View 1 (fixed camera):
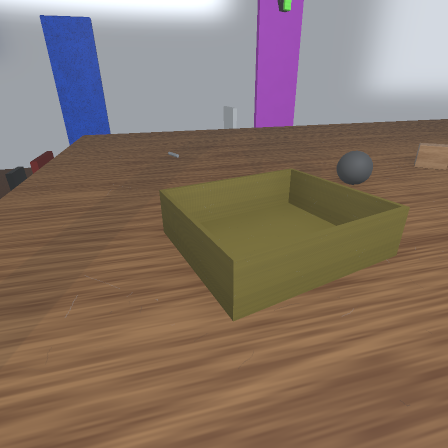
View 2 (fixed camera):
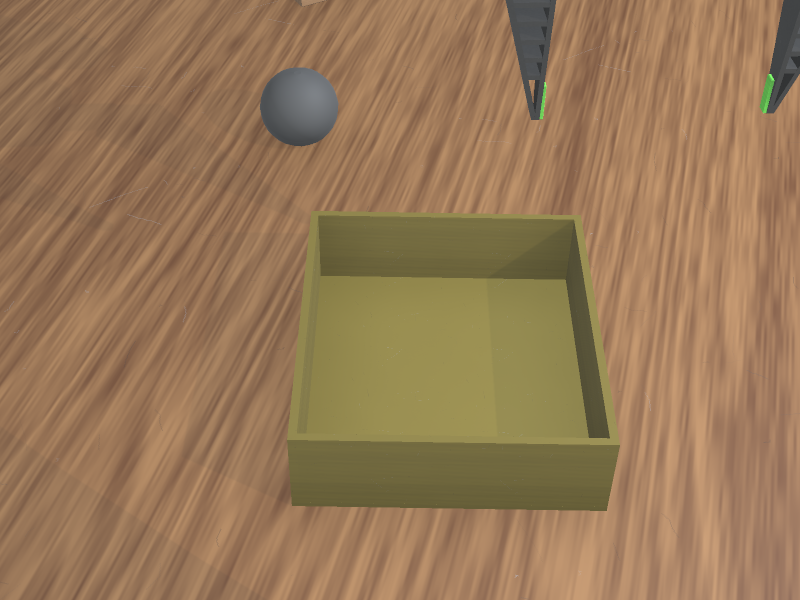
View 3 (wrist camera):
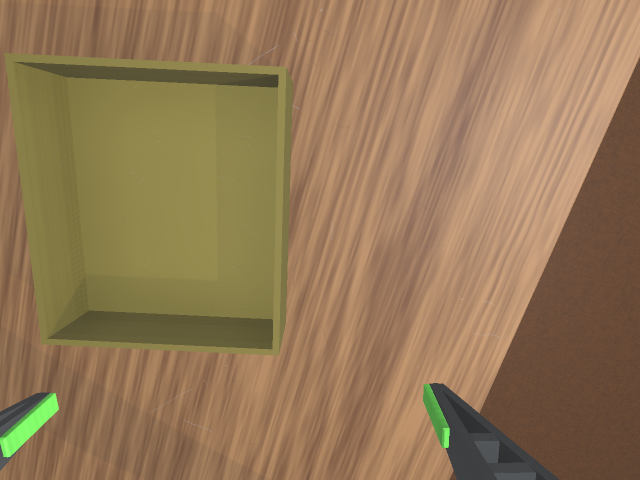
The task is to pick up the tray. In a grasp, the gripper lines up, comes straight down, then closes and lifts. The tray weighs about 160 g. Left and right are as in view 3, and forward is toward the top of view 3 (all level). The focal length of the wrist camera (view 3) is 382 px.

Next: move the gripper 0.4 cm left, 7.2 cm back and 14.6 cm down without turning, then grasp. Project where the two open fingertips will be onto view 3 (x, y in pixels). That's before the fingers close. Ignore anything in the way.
(216, 355) and (353, 352)

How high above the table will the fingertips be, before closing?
3.1 cm

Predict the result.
The fingers miss it, and close on air.

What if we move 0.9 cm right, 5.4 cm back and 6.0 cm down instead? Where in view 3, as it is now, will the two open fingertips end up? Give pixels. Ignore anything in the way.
(190, 422) and (401, 418)

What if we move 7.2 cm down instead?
(170, 294) and (380, 289)
